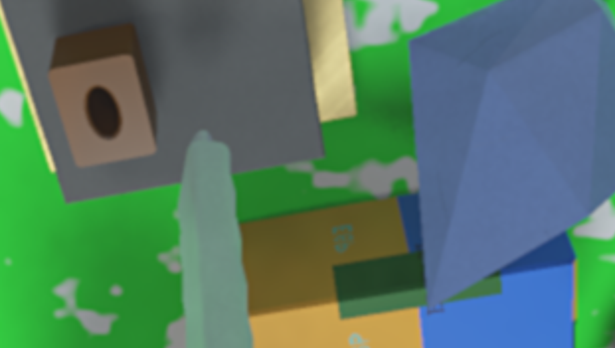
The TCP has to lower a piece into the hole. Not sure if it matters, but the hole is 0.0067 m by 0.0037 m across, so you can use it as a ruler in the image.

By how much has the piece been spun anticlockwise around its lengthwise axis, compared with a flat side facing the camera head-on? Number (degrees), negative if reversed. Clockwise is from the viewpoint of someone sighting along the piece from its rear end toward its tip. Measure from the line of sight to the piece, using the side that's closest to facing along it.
-14
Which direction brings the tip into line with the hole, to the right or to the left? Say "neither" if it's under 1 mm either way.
left
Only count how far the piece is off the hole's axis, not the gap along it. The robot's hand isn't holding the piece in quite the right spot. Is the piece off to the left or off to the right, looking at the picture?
It's off to the right.
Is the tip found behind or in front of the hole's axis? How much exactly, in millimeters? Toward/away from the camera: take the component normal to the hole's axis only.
3 mm behind
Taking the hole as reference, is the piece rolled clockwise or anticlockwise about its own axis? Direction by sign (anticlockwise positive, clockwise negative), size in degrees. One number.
-20
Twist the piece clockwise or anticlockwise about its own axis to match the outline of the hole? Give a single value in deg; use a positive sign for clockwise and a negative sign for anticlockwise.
-20
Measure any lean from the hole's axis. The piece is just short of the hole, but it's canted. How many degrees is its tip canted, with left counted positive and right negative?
+3°
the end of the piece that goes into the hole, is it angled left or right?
left
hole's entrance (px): (103, 113)
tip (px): (200, 150)
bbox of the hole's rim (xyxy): [86, 87, 119, 137]
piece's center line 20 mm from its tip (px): (209, 245)
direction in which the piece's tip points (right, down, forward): [-0.04, -0.68, 0.73]
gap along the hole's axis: 2 mm
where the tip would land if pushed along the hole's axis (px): (200, 144)
